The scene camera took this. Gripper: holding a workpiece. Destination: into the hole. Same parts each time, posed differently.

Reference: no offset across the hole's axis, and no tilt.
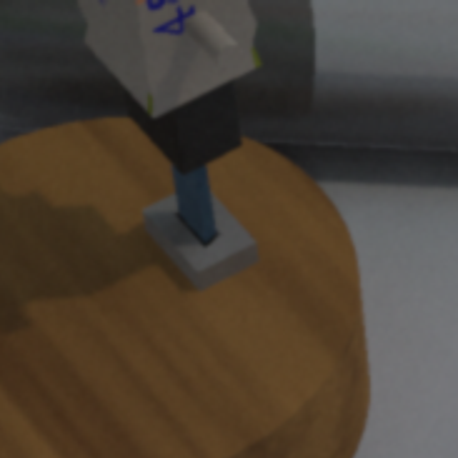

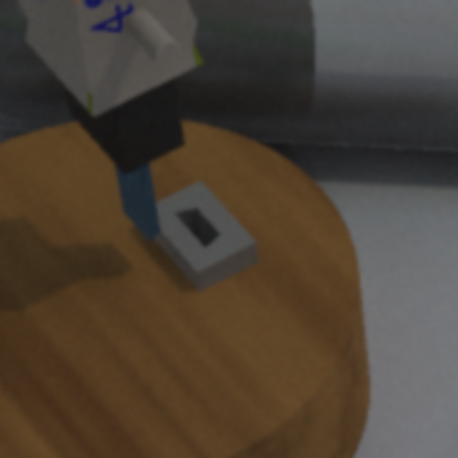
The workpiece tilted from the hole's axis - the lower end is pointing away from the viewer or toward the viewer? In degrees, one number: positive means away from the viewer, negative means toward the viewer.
0
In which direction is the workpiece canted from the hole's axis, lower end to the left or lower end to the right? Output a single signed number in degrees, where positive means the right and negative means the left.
0
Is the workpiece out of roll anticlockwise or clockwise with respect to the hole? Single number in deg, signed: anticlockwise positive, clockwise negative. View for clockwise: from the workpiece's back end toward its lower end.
0
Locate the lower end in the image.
[143, 224]

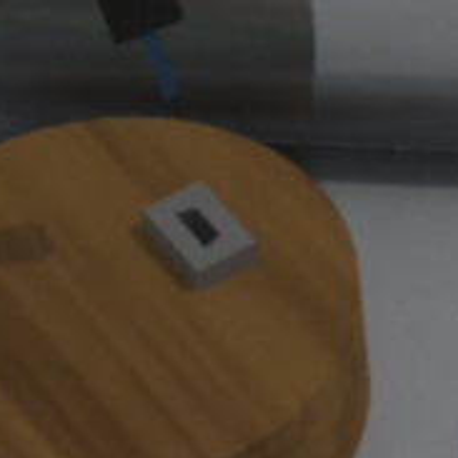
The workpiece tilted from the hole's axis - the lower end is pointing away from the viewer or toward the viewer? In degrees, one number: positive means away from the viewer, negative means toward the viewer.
8
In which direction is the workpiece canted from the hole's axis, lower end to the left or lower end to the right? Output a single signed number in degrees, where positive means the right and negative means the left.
7
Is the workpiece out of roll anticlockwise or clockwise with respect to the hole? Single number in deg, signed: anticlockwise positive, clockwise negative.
-15
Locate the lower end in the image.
[165, 79]

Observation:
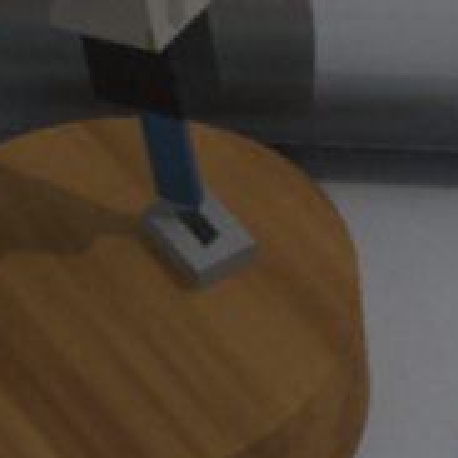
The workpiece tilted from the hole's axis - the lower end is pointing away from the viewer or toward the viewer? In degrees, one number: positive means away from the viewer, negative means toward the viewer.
-9
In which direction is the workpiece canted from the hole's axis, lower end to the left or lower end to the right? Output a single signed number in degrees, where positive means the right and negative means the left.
3
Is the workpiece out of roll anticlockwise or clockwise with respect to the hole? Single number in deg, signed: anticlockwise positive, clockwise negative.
26
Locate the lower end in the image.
[183, 198]

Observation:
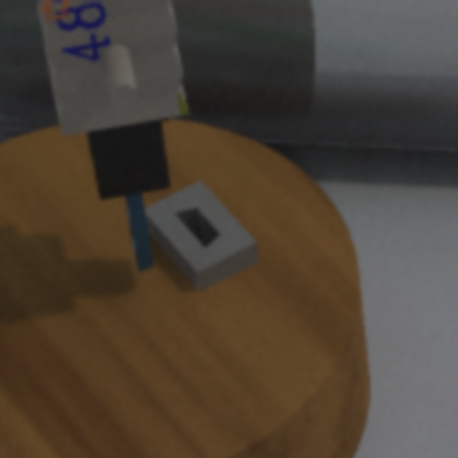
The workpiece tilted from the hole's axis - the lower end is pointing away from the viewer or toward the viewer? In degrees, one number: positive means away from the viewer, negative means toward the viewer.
-1
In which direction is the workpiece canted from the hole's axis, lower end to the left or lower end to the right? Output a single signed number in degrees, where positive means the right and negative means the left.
-1
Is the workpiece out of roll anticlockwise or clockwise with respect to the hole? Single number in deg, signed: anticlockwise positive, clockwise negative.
-22
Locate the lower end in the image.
[142, 254]

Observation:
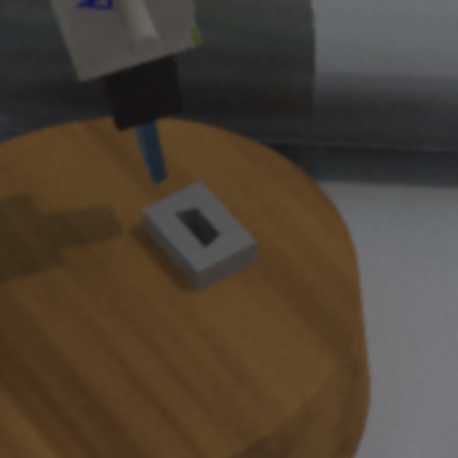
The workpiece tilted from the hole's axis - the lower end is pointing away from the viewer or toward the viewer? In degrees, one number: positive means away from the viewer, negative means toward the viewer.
7
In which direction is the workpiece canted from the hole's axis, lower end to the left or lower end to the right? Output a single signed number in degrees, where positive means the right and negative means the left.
2
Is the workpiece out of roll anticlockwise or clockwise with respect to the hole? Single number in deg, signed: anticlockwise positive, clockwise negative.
-15
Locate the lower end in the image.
[154, 165]

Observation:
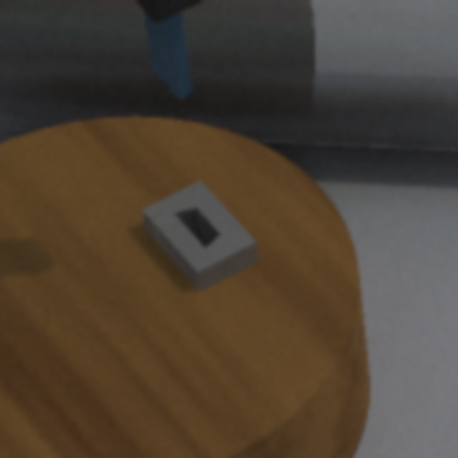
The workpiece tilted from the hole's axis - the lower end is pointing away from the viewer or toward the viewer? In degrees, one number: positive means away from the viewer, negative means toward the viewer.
0
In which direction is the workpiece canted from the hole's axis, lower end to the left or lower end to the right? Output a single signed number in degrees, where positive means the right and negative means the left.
0
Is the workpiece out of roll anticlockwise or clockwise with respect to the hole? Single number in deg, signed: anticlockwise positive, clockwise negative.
0
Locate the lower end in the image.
[174, 82]

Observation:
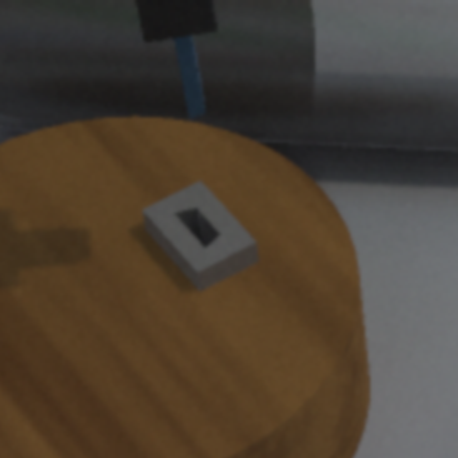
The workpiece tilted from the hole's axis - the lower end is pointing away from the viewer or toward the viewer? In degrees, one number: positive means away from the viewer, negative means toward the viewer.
1
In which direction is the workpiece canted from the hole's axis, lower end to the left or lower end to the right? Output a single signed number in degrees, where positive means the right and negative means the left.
2
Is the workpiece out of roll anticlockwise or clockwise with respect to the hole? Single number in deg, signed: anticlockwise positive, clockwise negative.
-26
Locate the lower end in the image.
[195, 99]
